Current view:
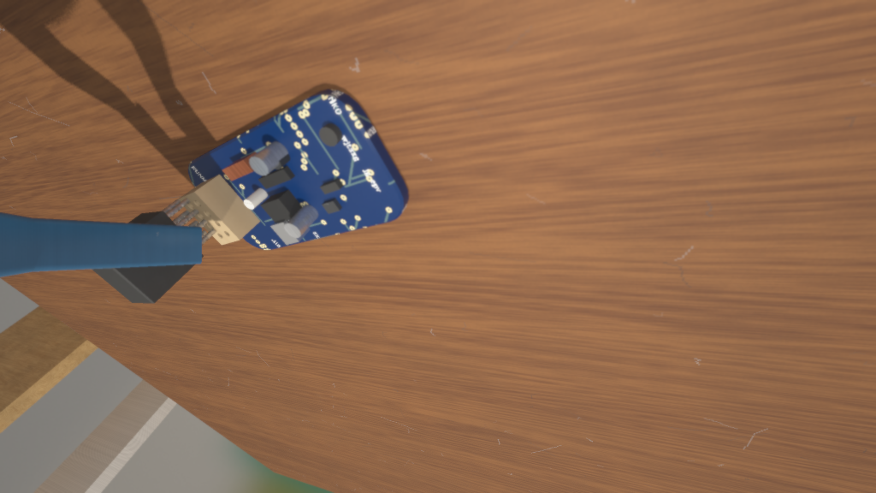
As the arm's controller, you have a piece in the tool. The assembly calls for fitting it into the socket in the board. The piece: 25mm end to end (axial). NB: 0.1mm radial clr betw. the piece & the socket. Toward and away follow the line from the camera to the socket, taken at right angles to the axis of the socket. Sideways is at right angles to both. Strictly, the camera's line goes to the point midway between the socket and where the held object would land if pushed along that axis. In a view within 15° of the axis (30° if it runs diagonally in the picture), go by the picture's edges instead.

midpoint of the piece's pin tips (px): [196, 216]
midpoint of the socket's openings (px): [208, 220]
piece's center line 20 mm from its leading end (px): [134, 267]
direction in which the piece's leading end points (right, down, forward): [0.24, -0.66, 0.71]
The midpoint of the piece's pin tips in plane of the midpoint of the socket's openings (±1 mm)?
yes
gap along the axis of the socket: 0.04 cm
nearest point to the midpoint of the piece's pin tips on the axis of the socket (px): [207, 221]
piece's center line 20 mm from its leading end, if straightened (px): [130, 266]
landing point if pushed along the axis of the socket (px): [197, 215]
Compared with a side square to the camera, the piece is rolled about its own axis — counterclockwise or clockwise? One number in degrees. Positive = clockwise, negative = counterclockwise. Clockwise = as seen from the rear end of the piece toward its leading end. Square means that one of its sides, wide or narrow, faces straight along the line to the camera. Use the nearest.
+20
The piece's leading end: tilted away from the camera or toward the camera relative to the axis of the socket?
away
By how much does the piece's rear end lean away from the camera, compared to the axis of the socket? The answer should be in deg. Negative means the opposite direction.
-3
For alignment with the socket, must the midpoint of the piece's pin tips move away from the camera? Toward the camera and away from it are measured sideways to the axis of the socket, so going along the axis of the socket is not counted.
no
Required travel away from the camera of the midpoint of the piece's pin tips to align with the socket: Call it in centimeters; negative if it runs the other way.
-0.24
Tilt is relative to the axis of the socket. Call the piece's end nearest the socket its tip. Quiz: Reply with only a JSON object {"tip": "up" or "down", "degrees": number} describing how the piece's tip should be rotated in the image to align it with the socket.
{"tip": "down", "degrees": 2}
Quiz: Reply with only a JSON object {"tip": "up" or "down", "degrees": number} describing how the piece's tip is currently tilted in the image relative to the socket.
{"tip": "up", "degrees": 2}
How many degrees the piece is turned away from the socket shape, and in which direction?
11° clockwise
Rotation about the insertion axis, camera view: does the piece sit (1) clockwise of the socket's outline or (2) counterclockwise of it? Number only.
1
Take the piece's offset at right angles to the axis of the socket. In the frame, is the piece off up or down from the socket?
up
